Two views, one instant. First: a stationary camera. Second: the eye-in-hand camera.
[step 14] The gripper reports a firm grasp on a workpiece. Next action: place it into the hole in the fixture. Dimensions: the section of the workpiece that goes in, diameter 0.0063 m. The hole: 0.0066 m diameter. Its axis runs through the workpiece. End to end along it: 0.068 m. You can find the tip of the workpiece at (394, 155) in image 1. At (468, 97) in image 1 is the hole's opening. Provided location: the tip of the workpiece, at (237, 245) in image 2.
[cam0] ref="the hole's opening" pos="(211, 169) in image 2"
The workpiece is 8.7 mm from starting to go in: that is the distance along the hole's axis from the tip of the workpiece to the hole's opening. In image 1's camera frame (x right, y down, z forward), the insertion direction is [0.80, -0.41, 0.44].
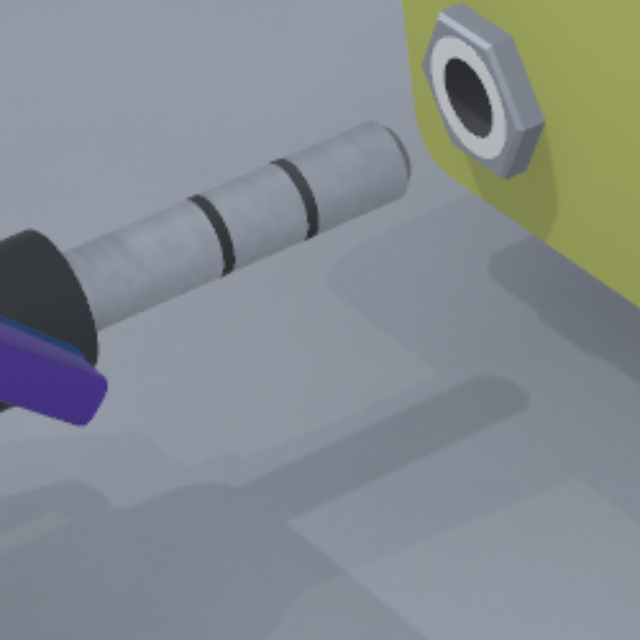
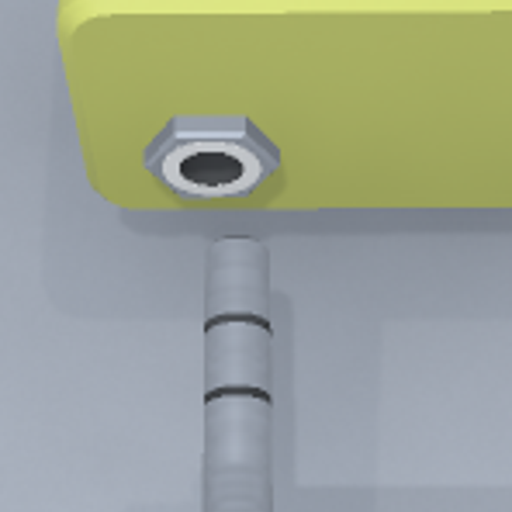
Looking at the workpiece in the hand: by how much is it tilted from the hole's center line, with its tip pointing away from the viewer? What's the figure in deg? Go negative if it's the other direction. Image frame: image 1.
0
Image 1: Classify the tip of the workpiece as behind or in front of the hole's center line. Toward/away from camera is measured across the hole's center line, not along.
in front
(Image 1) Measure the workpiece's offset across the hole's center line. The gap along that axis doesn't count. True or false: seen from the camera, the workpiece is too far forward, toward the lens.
True
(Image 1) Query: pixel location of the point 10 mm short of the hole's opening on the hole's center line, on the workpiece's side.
(361, 144)
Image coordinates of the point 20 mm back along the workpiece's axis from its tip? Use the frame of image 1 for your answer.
(171, 252)
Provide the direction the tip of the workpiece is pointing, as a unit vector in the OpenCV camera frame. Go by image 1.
[0.80, -0.41, 0.44]
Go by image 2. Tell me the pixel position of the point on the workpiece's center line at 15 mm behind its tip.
(237, 384)
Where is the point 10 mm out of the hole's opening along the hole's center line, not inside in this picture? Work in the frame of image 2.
(211, 255)
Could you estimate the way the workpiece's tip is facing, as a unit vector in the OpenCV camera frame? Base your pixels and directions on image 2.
[-0.01, -0.91, 0.42]
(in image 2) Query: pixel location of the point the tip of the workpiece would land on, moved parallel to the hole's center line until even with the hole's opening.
(237, 170)
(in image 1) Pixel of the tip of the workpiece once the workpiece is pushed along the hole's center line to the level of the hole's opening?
(488, 114)
